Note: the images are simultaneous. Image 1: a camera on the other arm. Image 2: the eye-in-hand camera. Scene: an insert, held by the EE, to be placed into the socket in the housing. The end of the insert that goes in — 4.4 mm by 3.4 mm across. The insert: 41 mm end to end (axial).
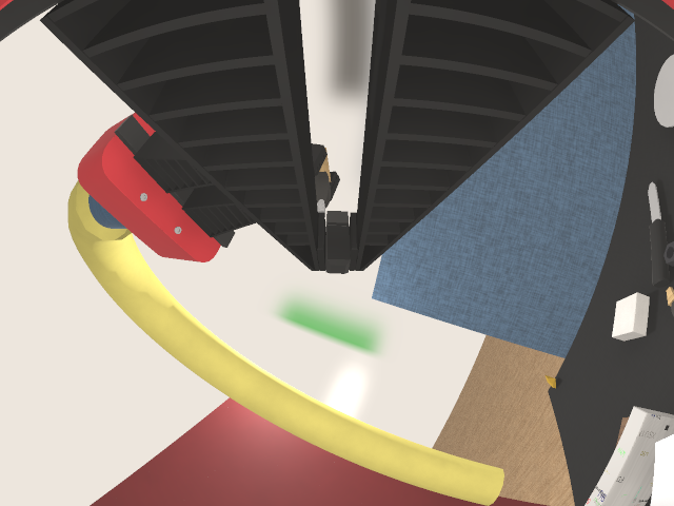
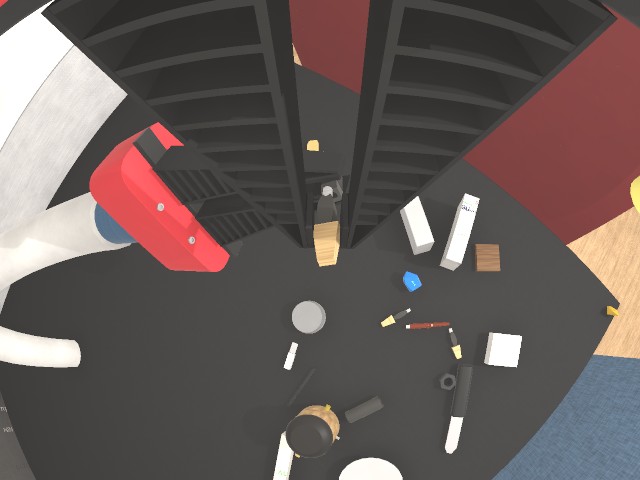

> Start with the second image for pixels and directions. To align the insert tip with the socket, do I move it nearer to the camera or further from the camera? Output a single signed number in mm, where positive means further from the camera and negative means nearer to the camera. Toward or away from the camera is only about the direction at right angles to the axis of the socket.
5.5
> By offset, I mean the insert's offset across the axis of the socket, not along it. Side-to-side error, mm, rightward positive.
-2.1 mm
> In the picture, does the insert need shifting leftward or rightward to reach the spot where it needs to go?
It needs shifting rightward.
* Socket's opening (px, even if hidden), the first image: (336, 218)
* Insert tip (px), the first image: (321, 214)
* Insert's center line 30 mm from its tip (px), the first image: (322, 167)
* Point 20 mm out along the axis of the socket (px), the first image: (336, 184)
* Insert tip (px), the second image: (327, 189)
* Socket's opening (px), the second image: (332, 196)
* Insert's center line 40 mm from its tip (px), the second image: (326, 259)
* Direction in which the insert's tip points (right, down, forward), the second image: [0.03, -0.77, 0.63]
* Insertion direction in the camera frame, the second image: [0.03, -0.77, 0.63]
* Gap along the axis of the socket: 2.0 mm
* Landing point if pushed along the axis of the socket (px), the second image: (327, 187)
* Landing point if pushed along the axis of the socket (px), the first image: (321, 218)
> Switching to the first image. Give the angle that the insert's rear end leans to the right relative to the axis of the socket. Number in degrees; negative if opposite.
0
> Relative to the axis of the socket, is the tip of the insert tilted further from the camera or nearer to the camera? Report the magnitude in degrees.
0 degrees
